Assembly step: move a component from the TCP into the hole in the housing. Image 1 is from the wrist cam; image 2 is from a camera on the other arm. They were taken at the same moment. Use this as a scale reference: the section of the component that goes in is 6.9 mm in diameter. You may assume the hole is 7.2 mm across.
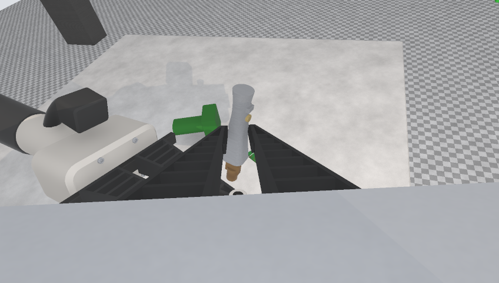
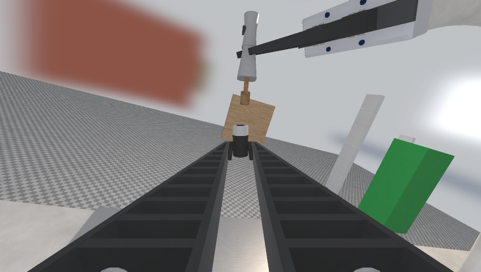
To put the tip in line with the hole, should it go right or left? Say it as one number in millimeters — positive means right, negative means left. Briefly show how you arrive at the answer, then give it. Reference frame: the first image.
Tip at (231, 177), hole at (238, 194)
Gap along the axis ≈ 15.6 mm
Pushed straight in, it lands at (231, 195)
Its miss has a component of 6.5 px left
Scale that way ≈ 1.54 px/mm
Offset = 6.5 / 1.54 = 4.2 mm
Final answer: 4.2

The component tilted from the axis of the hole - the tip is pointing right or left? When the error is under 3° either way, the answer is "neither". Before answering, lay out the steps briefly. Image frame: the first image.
Tip at (231, 177)
50 mm back along its center line: (240, 111)
If it were straight, that would be at (232, 104)
The difference has a component of 8.4 px right
At about 1.94 px/mm, that's 8.4 / 1.94 = 4.3 mm
Its back end leans asin(4.3 / 50) = 5° that way, so its tip points left
Final answer: Left

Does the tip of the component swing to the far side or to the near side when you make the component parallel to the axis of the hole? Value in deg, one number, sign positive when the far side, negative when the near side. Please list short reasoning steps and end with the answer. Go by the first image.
If it were straight, the component would be seen about 50° from end-on
It's seen about 42° from end-on
Its back end leans 50 - 42 = 8° to the near side, so its tip points to the far side
Final answer: -8
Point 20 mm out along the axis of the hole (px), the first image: (238, 170)
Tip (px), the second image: (244, 104)
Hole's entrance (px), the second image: (240, 125)
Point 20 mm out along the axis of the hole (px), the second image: (240, 98)
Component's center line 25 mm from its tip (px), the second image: (247, 69)
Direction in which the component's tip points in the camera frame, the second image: [-0.08, 1.00, 0.05]
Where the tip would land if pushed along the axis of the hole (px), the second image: (244, 125)
